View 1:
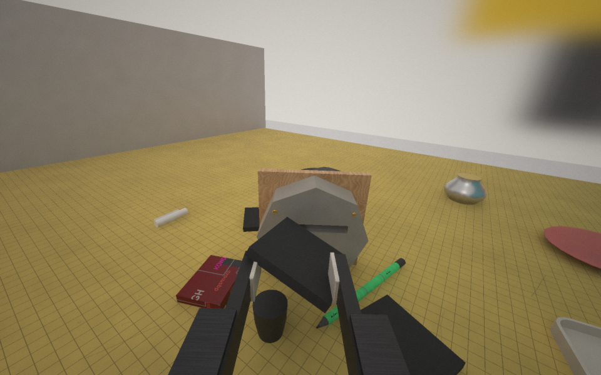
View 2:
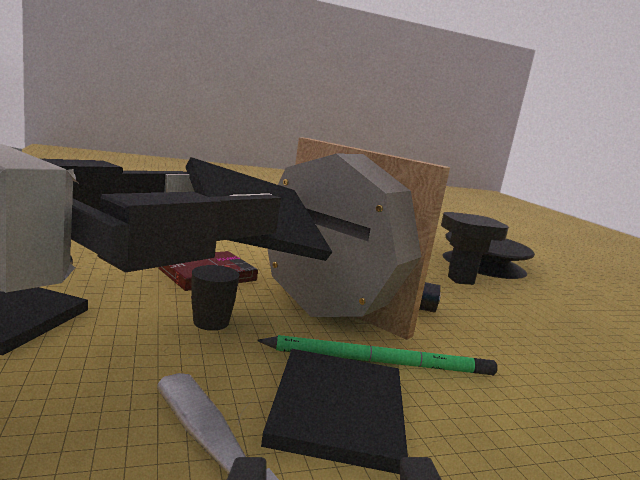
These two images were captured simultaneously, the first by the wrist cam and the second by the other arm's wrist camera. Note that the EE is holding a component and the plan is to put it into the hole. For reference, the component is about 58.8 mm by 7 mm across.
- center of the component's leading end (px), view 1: [312, 238]
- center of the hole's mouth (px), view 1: [315, 228]
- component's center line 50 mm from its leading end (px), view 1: [296, 263]
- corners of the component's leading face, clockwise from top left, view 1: [287, 216], [343, 254], [339, 260], [283, 222]
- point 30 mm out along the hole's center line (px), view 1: [317, 248]
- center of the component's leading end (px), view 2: [309, 223]
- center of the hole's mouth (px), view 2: [328, 221]
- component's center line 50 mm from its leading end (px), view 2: [237, 204]
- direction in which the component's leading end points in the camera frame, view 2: [0.75, 0.18, 0.64]
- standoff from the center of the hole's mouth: 14.8 mm
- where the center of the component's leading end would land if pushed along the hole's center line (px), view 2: [324, 221]
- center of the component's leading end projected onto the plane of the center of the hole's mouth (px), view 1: [312, 228]
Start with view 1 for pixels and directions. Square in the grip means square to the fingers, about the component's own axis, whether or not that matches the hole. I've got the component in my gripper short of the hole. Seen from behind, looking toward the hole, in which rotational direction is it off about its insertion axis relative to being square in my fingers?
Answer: Clockwise
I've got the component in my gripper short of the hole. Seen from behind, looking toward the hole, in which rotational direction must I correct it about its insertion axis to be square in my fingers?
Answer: Counter-clockwise
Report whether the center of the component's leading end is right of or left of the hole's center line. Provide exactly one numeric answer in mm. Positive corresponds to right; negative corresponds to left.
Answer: -3.3
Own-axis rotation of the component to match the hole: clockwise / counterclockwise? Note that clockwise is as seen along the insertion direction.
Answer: counterclockwise
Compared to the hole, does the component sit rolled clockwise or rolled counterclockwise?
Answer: clockwise
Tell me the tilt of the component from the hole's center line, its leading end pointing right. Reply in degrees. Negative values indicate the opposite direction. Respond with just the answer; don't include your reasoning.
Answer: 14
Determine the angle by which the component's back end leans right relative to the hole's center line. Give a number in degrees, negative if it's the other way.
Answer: -14
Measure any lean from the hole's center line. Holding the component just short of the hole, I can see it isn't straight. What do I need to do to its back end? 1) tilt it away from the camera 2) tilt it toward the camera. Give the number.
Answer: 1
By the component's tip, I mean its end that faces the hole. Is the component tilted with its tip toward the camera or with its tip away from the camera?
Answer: It's tilted 16° with its tip away from the camera.
